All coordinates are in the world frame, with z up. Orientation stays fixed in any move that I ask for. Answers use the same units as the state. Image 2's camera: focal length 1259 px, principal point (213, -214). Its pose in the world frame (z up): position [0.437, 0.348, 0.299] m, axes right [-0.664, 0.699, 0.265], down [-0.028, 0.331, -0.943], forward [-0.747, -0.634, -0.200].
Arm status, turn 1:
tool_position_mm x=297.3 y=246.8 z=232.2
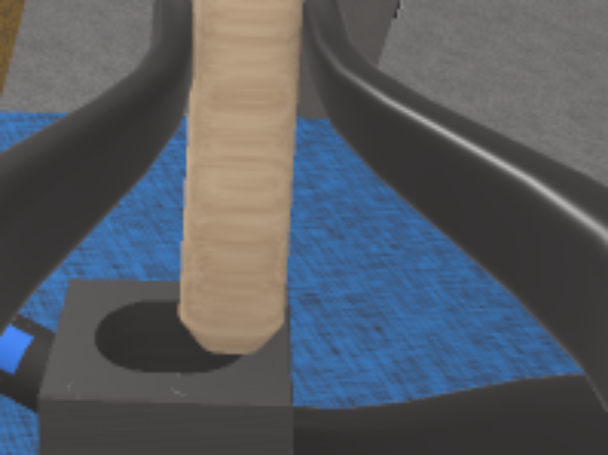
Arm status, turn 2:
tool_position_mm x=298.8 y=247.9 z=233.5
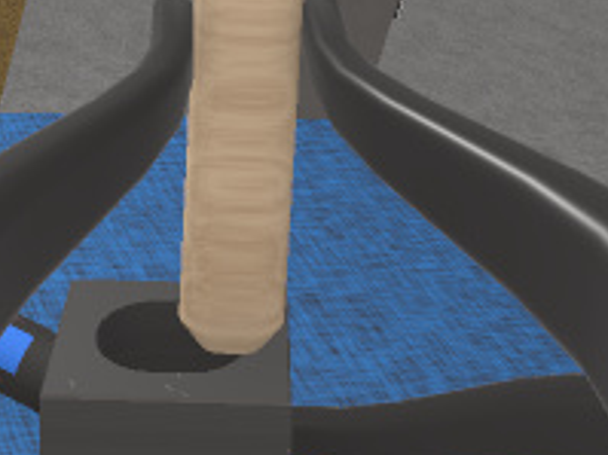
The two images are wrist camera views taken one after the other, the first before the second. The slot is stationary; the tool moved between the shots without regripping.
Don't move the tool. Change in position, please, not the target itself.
x=0.0 y=0.0 z=0.0
